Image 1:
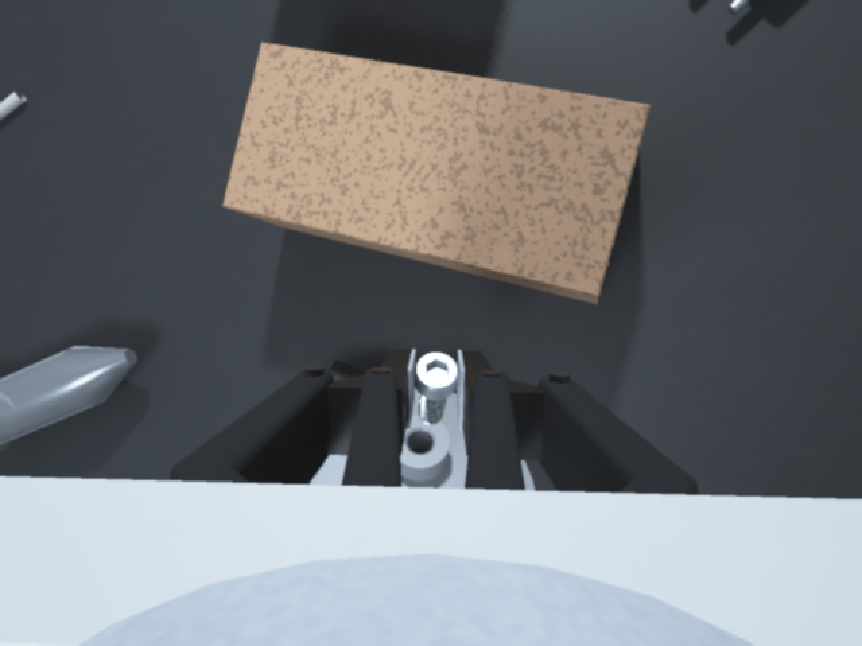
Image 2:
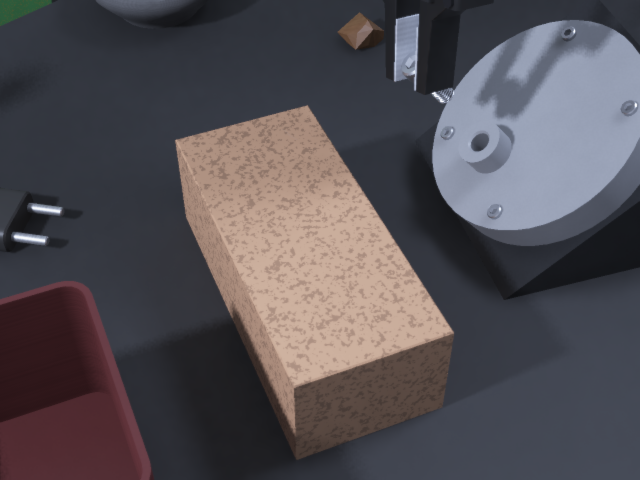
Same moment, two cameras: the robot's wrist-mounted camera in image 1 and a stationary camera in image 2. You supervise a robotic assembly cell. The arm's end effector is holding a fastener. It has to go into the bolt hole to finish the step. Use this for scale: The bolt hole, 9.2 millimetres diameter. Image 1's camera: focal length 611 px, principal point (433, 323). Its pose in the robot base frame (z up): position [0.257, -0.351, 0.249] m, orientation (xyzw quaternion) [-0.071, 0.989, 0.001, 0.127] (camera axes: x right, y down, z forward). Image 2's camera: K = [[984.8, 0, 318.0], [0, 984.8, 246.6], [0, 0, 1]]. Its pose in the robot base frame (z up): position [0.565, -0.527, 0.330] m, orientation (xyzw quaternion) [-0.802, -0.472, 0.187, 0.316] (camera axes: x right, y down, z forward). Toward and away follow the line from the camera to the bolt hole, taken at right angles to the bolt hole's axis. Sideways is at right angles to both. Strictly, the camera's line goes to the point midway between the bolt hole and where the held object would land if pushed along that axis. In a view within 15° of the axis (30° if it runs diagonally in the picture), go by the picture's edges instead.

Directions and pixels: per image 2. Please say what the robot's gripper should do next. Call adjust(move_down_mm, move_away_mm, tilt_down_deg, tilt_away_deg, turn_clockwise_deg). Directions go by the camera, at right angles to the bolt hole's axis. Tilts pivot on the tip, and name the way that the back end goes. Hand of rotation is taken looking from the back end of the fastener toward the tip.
adjust(4.7, -4.3, 1, -3, 0)

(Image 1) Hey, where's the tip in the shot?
(430, 413)

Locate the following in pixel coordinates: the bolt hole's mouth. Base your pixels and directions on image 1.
(420, 440)

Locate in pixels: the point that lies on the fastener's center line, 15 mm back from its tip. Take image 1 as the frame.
(434, 389)

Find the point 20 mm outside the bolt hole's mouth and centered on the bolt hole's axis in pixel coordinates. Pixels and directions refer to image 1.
(420, 412)

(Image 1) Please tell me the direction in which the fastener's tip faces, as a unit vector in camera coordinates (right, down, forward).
[-0.07, 0.58, 0.81]

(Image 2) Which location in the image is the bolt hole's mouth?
(478, 141)

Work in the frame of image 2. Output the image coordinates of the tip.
(446, 96)

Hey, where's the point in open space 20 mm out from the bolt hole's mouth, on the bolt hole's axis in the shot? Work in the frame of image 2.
(455, 119)

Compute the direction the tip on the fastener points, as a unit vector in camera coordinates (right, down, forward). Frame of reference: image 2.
[0.62, 0.44, 0.65]

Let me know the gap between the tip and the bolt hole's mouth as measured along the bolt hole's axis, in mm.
29.3

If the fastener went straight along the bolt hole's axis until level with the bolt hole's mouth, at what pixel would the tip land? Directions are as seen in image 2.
(481, 128)

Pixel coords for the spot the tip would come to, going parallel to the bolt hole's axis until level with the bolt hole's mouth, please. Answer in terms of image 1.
(429, 455)
